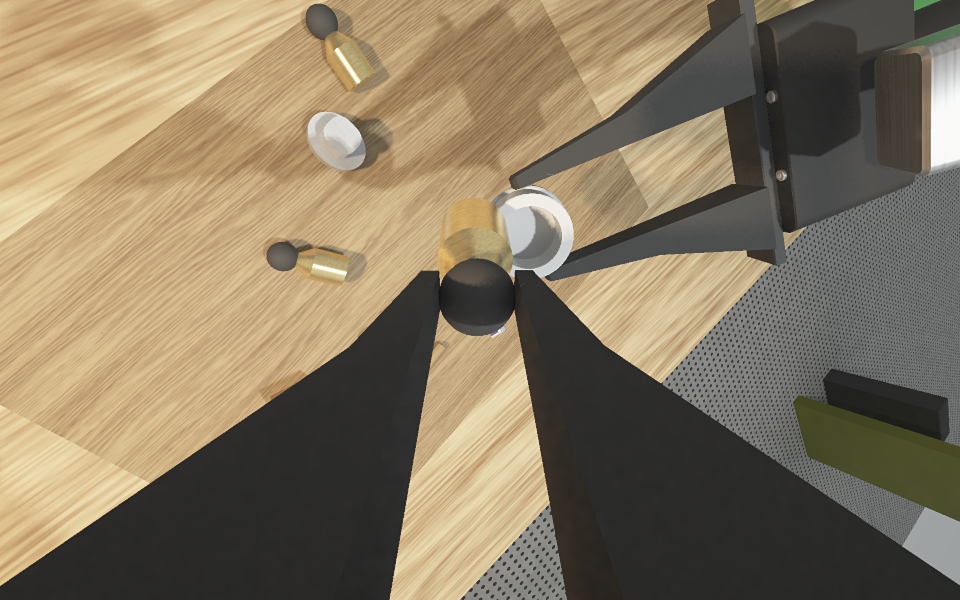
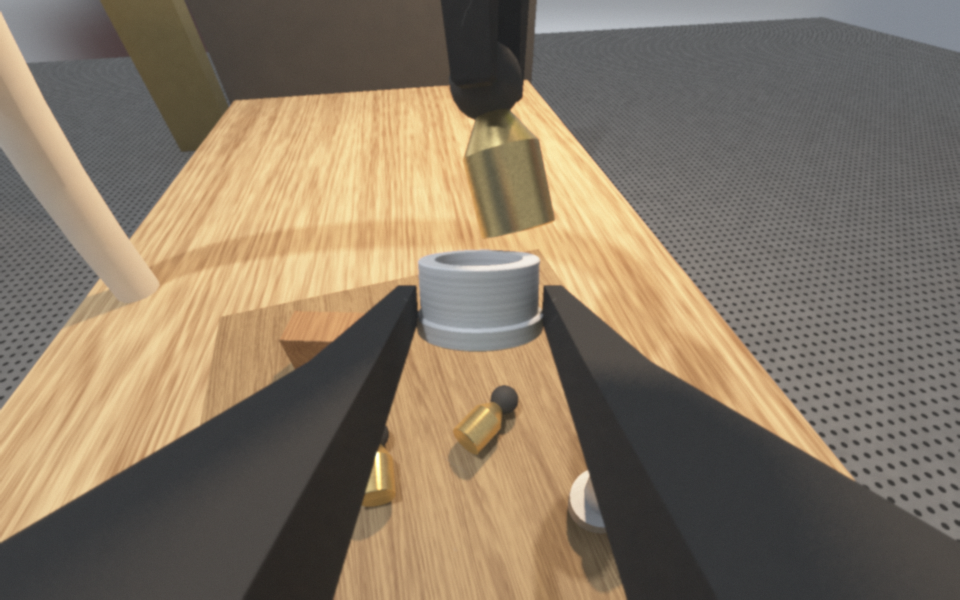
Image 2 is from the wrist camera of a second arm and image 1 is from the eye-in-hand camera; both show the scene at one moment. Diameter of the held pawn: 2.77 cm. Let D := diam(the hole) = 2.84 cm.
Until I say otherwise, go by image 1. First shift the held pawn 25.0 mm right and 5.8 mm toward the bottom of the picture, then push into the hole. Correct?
Not yet. Tilt the held pawn's rear end 13.2° toward the top of the picture, pivoting on its leading end. Then make that move, and guide it straight in.
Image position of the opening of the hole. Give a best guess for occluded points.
(530, 238)
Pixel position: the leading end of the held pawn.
(473, 228)
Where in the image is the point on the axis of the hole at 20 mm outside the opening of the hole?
(536, 249)
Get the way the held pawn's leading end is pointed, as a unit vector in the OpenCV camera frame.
[-0.04, -0.57, 0.82]
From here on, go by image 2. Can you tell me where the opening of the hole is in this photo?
(478, 258)
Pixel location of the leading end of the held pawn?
(518, 229)
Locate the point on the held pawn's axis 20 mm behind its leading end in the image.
(505, 174)
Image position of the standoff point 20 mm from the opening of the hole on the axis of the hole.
(477, 193)
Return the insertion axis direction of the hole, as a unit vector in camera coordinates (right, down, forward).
[0.01, 0.97, 0.26]
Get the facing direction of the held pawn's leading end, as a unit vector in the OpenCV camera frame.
[0.24, 0.95, 0.20]
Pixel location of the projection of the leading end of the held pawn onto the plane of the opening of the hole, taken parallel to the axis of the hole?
(517, 248)
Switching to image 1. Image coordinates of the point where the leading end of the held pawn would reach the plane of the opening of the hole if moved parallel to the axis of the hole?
(473, 225)
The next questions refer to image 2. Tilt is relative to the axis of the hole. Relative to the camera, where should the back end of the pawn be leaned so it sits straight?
Toward the camera
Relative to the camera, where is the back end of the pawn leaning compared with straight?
Away from the camera
